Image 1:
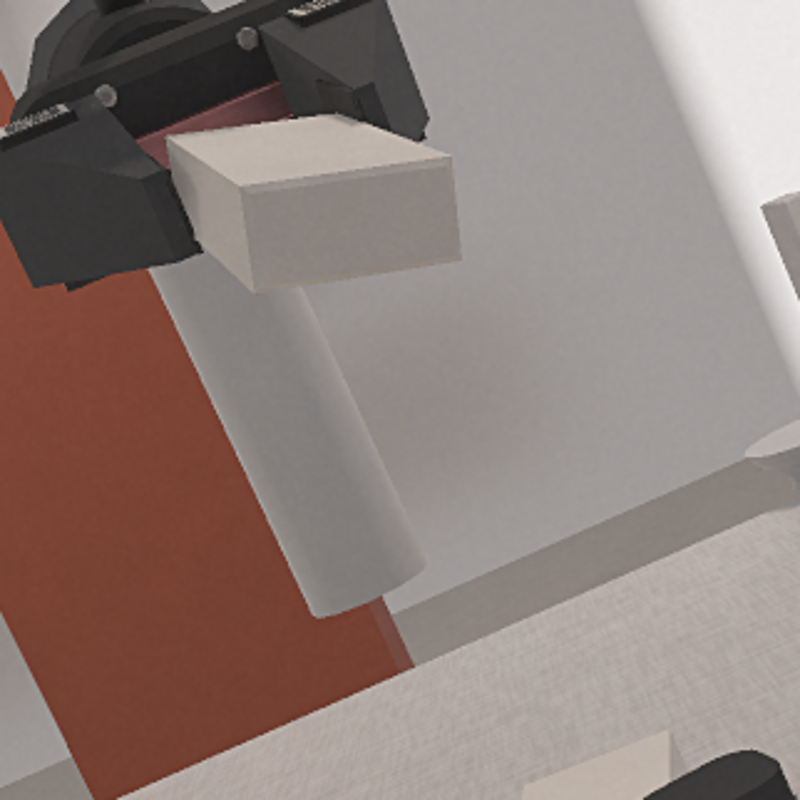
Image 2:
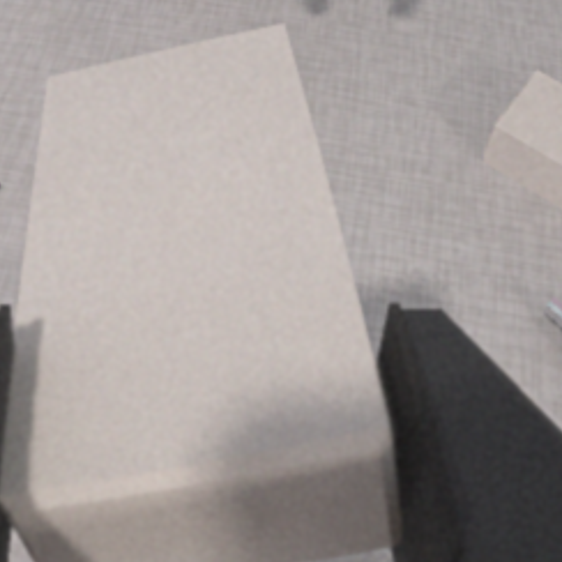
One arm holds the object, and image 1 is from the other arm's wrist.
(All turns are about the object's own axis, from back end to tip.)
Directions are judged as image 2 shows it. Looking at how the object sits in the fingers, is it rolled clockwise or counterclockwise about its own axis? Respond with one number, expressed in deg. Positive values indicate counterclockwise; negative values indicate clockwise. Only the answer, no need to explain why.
15
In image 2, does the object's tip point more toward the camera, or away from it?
Away
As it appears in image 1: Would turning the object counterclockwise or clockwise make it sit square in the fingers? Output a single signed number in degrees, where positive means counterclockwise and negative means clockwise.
15
